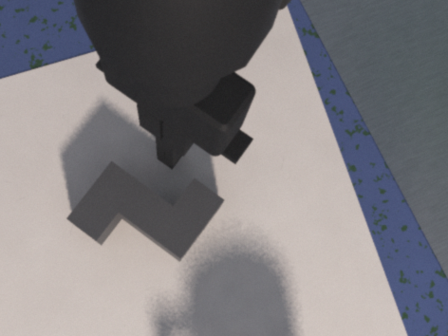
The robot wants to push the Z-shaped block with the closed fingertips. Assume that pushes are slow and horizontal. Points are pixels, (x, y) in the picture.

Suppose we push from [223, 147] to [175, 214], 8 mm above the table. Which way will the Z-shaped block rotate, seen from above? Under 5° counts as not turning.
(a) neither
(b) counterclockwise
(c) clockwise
c

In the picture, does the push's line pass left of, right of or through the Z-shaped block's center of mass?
Right of it

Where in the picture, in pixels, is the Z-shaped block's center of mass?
[146, 212]

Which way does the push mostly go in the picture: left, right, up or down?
down
